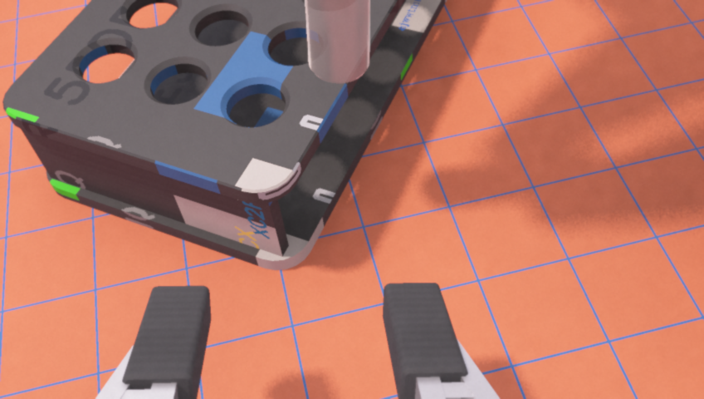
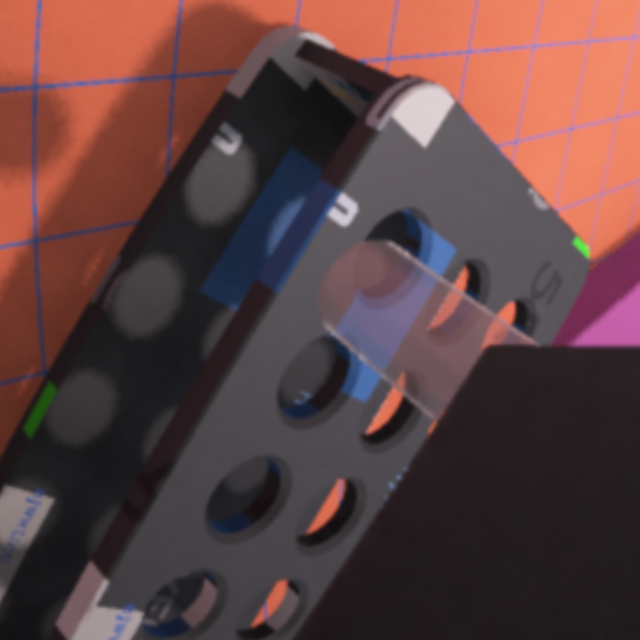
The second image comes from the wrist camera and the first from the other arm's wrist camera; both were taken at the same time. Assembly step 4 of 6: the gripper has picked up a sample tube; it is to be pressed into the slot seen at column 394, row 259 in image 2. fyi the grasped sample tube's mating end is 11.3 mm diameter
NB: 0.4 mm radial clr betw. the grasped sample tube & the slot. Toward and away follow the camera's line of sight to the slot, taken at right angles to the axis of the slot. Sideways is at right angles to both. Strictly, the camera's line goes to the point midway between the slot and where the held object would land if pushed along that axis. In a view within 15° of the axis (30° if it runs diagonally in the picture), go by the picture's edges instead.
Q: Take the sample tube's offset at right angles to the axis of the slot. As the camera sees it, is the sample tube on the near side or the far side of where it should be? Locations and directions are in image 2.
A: the near side
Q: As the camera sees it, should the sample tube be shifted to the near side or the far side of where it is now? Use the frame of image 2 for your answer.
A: the far side
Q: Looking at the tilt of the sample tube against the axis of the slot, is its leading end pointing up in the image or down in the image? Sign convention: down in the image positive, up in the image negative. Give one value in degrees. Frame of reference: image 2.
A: -5
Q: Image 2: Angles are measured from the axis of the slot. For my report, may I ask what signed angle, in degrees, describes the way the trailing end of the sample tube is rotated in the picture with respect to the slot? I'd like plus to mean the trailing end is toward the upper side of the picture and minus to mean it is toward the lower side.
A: -5°
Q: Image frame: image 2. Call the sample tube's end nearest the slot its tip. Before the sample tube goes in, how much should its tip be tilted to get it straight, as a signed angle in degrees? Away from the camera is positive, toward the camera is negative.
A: -2°
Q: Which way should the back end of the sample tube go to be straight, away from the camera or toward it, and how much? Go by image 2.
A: Away from the camera, 2 degrees.
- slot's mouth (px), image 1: [255, 101]
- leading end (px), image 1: [339, 65]
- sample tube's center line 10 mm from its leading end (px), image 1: [338, 20]
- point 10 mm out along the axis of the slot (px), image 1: [246, 64]
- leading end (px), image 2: [358, 284]
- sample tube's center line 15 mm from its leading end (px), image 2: [459, 363]
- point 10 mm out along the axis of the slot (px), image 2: [453, 292]
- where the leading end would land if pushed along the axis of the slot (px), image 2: [293, 242]
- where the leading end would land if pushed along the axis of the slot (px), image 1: [343, 105]
